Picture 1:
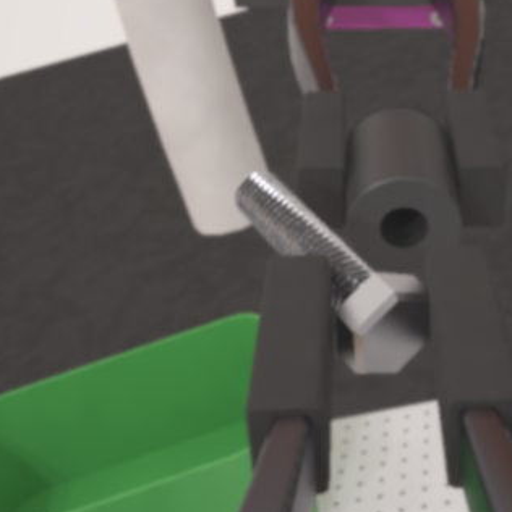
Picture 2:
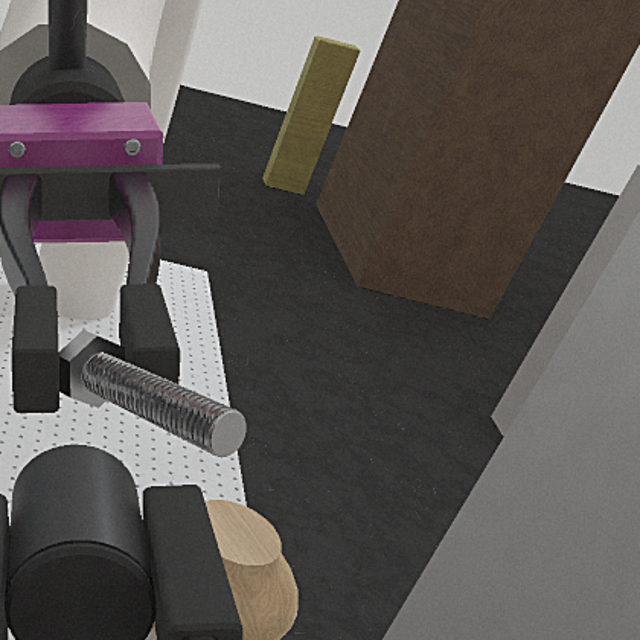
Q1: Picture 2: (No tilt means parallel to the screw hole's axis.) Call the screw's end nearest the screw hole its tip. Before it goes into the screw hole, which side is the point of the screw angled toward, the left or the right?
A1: It's angled toward the right.

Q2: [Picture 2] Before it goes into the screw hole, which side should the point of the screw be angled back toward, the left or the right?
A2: It should be angled back toward the left.

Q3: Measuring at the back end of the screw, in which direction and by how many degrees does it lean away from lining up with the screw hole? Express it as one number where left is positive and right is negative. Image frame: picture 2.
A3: +33°

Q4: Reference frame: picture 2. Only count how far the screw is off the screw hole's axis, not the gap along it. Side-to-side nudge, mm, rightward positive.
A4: -25.4 mm

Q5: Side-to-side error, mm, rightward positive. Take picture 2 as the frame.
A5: 25.4 mm

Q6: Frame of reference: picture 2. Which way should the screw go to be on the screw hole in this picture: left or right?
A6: left

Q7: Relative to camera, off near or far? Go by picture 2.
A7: Near
